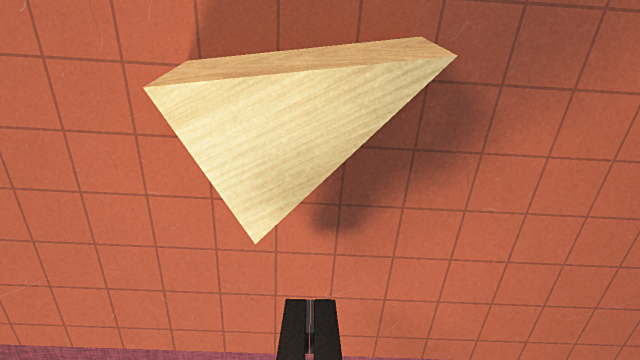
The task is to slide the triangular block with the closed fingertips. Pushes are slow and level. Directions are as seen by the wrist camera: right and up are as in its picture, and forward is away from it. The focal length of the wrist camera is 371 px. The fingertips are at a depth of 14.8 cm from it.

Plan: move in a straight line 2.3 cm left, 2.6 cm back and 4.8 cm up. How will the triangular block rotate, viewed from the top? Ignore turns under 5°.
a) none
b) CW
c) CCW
b

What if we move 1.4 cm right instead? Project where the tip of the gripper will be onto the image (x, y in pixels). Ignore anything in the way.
(346, 309)

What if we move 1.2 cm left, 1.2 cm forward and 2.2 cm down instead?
(282, 352)
